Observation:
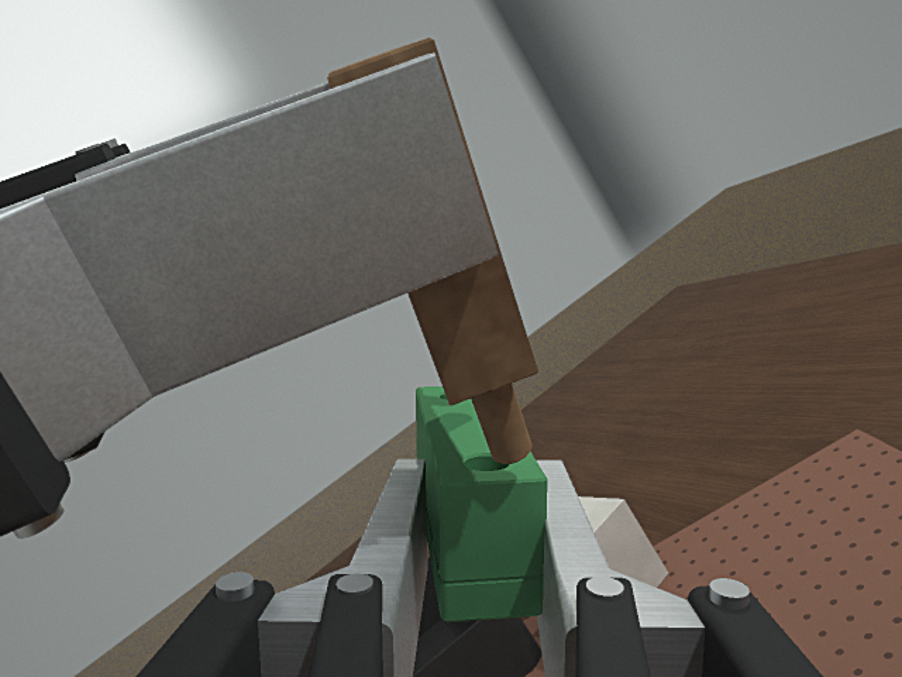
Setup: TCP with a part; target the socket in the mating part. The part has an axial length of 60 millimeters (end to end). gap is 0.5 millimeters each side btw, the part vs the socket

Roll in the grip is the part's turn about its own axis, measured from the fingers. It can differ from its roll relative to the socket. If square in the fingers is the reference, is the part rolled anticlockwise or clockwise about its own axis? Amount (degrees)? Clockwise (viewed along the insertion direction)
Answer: Clockwise, 4 degrees
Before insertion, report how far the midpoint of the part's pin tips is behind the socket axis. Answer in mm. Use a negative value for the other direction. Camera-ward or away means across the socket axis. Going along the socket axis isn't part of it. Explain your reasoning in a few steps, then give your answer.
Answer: Leading end at (486, 398), socket at (469, 423)
Gap along the axis ≈ 7.5 mm
Pushed straight in, it lands at (486, 438)
Its miss has a component of 14.6 px toward the viewer
Scale that way ≈ 1.72 px/mm
Offset = 14.6 / 1.72 = 8.5 mm
So: -8.5
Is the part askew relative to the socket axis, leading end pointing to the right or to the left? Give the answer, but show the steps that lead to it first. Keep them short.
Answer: Leading end at (486, 398)
50 mm back along its center line: (390, 124)
If it were straight, that would be at (488, 107)
The difference has a component of 94.5 px to the left
At about 6.25 px/mm, that's 94.5 / 6.25 = 15.1 mm
Its back end leans asin(15.1 / 50) = 18° that way, so its leading end points to the right
So: Right
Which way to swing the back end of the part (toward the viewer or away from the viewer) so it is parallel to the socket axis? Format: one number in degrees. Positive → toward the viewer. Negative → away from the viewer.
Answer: -12
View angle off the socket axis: 72 degrees
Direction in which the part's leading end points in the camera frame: [0.31, 0.87, 0.37]
